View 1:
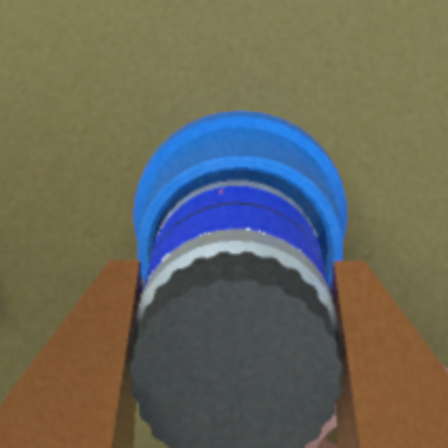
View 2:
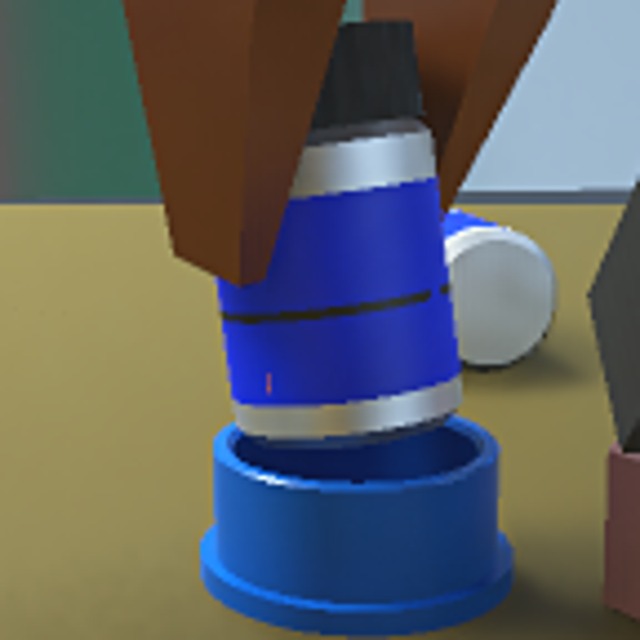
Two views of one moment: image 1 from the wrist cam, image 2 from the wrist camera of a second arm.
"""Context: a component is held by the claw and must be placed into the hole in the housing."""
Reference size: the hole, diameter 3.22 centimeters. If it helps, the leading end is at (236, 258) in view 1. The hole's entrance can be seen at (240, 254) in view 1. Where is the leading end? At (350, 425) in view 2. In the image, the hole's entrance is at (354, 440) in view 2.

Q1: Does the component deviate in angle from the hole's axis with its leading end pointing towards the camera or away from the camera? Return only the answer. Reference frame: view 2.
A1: towards
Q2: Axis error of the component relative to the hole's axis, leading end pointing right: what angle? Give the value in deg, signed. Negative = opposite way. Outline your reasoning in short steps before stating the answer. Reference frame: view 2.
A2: Leading end at (350, 425)
30 mm back along its center line: (321, 200)
If it were straight, that would be at (349, 200)
The difference has a component of 27.9 px left
At about 7.8 px/mm, that's 27.9 / 7.8 = 3.6 mm
Its back end leans asin(3.6 / 30) = 7° that way, so its leading end points right
So: 7
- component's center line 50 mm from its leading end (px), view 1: (235, 376)
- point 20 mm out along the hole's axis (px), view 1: (239, 309)
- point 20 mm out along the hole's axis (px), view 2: (353, 292)
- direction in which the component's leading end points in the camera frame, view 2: [0.14, 0.99, 0.09]
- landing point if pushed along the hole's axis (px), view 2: (350, 441)
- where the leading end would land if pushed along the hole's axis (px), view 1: (236, 253)
